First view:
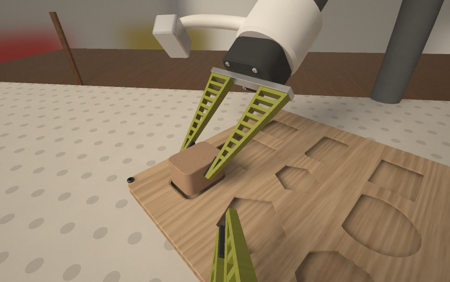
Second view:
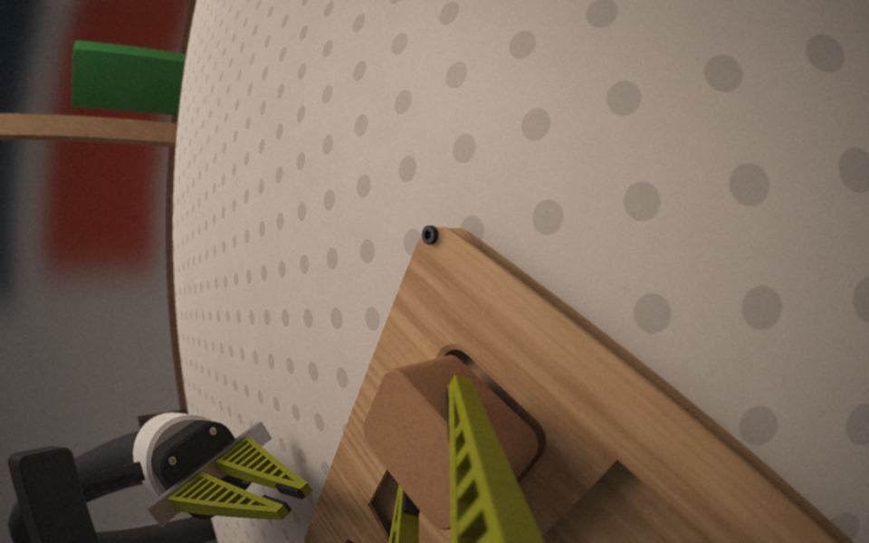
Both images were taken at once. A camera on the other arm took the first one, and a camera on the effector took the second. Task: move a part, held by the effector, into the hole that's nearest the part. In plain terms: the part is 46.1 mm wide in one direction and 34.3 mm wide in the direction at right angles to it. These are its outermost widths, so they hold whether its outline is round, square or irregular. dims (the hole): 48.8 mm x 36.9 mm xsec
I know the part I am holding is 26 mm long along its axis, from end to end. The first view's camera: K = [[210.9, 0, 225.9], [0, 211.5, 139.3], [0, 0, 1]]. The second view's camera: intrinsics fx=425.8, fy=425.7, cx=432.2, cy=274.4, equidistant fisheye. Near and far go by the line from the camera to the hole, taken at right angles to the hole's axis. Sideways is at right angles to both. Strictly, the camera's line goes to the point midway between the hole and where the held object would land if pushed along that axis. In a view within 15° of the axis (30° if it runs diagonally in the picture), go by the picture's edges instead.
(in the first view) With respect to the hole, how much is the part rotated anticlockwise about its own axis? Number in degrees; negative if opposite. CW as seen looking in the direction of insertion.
0.0

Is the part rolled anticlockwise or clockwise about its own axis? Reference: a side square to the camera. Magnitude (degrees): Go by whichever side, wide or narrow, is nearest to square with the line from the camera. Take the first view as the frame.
33.6° anticlockwise

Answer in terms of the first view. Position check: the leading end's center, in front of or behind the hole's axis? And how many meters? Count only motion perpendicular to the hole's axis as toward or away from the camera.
0.000 m

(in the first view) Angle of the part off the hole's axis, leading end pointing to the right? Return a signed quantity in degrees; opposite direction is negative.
-0.1

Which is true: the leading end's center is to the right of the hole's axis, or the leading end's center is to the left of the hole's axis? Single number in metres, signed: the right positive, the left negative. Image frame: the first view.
0.000
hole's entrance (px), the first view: (198, 178)
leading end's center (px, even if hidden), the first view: (198, 176)
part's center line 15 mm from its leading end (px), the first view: (197, 165)
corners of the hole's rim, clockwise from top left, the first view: (167, 180), (205, 159), (228, 175), (189, 201)
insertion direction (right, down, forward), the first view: [0.01, 0.84, 0.54]
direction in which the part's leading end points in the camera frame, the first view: [0.01, 0.84, 0.54]
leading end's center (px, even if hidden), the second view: (472, 427)
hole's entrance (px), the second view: (474, 425)
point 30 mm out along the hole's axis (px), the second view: (408, 453)
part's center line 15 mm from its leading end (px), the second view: (441, 441)
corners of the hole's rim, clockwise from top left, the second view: (449, 339), (554, 439), (498, 506), (413, 413)
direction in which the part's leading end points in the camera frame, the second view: [0.70, -0.03, 0.71]
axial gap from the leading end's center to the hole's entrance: 0.001 m
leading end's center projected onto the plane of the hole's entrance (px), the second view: (475, 426)
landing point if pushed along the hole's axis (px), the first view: (198, 177)

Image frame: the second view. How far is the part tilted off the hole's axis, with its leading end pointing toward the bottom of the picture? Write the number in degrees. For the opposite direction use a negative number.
-0.1
